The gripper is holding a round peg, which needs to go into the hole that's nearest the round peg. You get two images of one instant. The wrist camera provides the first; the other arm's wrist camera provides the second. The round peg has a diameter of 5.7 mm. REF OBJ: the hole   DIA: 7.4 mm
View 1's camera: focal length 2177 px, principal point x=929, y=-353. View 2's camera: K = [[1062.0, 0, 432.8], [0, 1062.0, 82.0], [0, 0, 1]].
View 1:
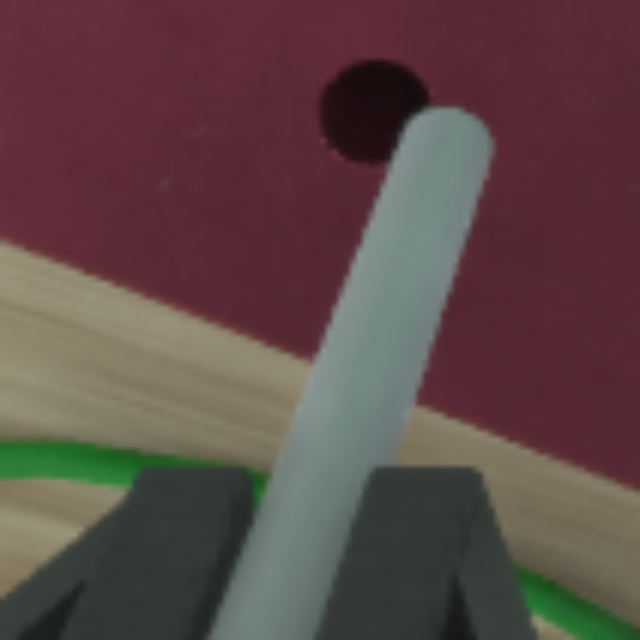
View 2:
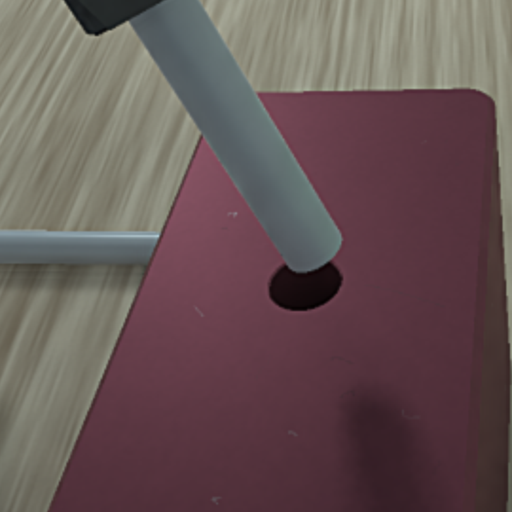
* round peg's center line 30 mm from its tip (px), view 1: x=325, y=493
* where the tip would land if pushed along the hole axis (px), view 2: x=327, y=314
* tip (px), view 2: x=314, y=249
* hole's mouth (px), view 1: x=376, y=114
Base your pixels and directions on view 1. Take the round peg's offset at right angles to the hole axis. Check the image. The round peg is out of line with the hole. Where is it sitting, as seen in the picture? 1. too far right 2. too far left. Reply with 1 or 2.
1
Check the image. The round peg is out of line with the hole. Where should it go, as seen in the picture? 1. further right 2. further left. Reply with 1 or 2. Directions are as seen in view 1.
2
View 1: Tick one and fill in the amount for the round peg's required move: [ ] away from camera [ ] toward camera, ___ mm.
Away from camera, 1.9 mm
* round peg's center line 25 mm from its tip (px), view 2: x=180, y=36
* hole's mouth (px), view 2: x=305, y=282
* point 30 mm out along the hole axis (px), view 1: x=326, y=297
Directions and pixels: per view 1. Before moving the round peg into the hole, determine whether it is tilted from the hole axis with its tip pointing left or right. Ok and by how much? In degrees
right, 5°
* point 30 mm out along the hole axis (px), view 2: x=252, y=37
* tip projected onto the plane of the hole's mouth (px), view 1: x=455, y=100
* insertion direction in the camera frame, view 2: [0.08, 0.81, 0.58]
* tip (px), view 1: x=447, y=145
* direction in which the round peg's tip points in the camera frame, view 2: [0.38, 0.77, 0.51]
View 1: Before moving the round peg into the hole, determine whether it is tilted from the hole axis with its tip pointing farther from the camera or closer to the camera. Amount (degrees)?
closer, 17°
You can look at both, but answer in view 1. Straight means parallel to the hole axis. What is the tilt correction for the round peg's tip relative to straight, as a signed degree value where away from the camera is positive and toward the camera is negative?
+17°
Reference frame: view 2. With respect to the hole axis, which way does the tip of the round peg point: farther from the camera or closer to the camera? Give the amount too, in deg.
closer, 7°
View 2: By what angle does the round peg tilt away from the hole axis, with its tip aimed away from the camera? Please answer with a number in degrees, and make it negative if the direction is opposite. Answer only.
-7
